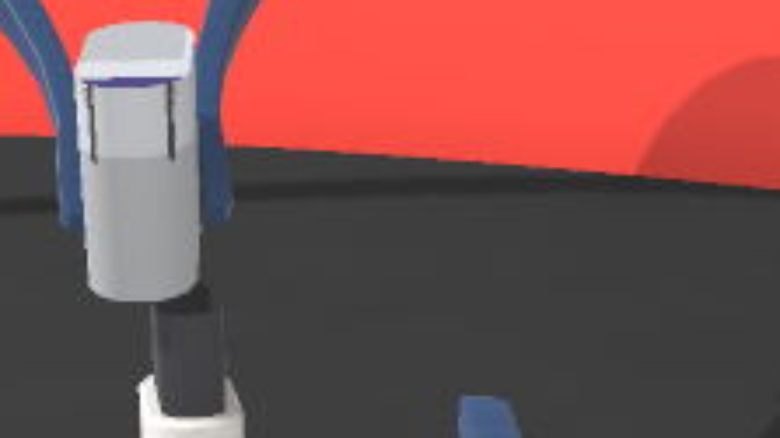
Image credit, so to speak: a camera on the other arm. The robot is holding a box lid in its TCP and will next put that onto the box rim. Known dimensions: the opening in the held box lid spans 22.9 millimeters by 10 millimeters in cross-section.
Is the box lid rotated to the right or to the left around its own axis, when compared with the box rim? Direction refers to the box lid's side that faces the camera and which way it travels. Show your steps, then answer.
Across its leading end, its midline runs from (94, 257) to (199, 255)
Matched to the box rim, that would run from (94, 260) to (198, 252)
So it's rolled about 7° to the left
So: left

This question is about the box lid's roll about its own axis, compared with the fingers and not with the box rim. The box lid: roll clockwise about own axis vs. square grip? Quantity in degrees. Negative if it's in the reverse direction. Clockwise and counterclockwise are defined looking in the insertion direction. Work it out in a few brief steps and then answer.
Across its leading end, its midline runs from (94, 257) to (199, 255)
Square in the fingers, that would run from (94, 260) to (198, 252)
So it's rolled about 7° clockwise
So: 7

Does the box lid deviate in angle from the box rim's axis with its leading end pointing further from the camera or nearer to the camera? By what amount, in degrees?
further, 15 degrees

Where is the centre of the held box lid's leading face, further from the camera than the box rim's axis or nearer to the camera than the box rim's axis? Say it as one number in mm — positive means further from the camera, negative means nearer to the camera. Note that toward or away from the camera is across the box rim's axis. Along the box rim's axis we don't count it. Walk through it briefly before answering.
Leading end at (146, 256), box rim at (185, 298)
Gap along the axis ≈ 5.0 mm
Pushed straight on, it lands at (148, 294)
Its miss has a component of 5.2 px further from the camera
Scale that way ≈ 1.67 px/mm
Offset = 5.2 / 1.67 = 3.1 mm
So: 3.1
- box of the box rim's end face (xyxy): [149, 281, 222, 317]
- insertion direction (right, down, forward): [0.03, 0.95, 0.30]
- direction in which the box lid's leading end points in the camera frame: [0.02, 0.84, 0.54]
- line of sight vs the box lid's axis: 64 degrees
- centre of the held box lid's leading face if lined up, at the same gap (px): (183, 259)
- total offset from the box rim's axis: 5.7 mm
